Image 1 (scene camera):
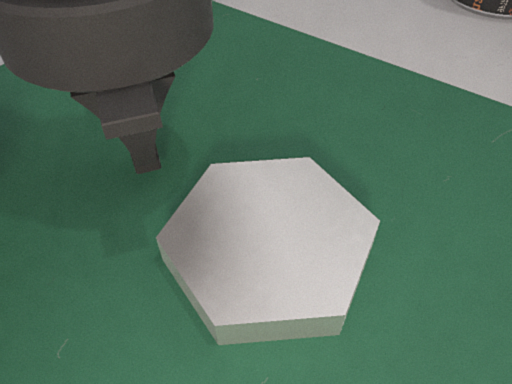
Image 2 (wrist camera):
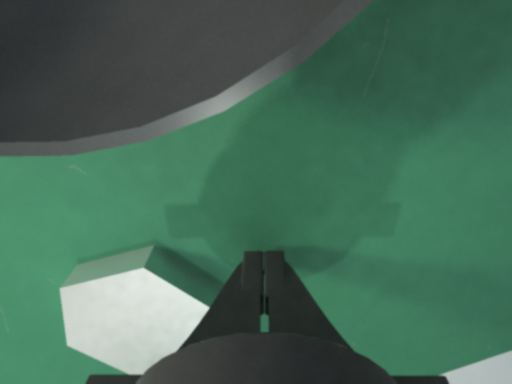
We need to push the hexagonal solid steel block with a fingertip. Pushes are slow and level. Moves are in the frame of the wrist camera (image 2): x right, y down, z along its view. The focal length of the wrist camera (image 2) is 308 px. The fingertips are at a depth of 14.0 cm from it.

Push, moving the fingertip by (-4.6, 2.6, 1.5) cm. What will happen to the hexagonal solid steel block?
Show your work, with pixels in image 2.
The push goes from (263, 259) to (172, 304).
In image 2, it goes mostly left.
The center of mass is at (145, 317).
The push's line passes through the center of mass.
Pushing left, through the center of mass, slides it with almost no turn.
Answer: It slides along with almost no turn.
